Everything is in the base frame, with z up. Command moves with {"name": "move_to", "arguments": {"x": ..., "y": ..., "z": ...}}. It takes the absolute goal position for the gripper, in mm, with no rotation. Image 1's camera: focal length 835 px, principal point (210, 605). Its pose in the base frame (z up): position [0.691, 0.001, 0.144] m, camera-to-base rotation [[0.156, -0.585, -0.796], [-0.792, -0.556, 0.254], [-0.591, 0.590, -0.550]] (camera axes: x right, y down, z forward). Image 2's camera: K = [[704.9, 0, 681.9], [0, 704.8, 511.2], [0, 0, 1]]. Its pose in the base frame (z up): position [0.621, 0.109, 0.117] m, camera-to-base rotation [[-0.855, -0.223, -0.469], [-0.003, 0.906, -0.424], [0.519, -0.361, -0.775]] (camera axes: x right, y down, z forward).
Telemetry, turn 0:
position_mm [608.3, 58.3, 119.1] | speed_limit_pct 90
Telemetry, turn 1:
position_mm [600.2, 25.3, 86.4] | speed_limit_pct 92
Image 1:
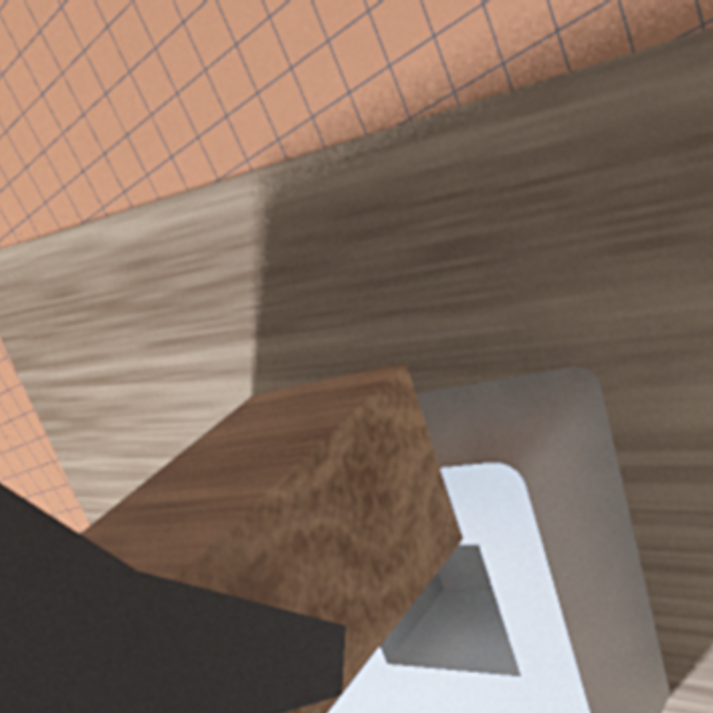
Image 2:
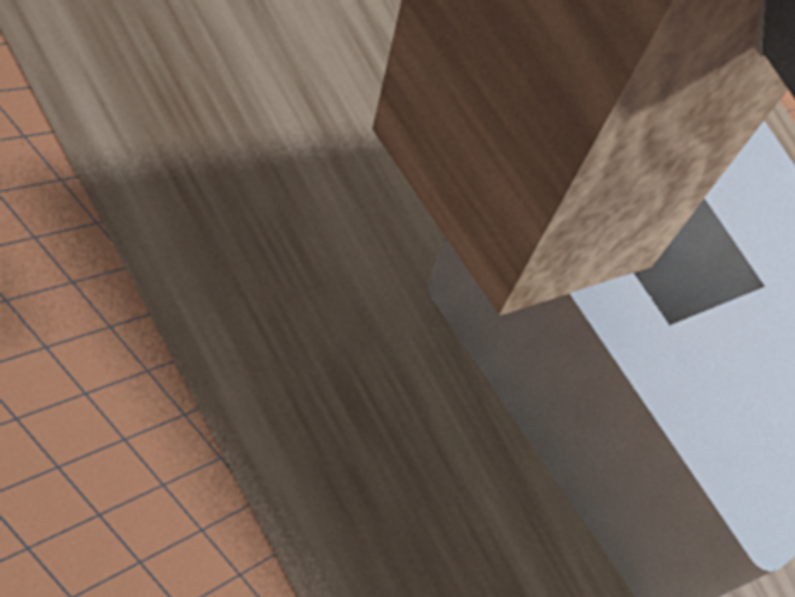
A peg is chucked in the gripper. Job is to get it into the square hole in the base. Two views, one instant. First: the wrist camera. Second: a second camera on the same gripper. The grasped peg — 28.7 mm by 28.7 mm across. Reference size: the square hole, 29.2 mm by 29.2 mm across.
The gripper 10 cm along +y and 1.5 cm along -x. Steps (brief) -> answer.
Now at [600.2, 25.3, 86.4]
Move by [-15.0, 100.0, 0.0]
x: 600.2 - 15.0 = 585.2
y: 25.3 + 100.0 = 125.3
z: 86.4 + 0.0 = 86.4
Final answer: {"name": "move_to", "arguments": {"x": 585.2, "y": 125.3, "z": 86.4}}

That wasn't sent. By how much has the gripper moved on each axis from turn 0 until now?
[-8.1, -33.0, -32.7]
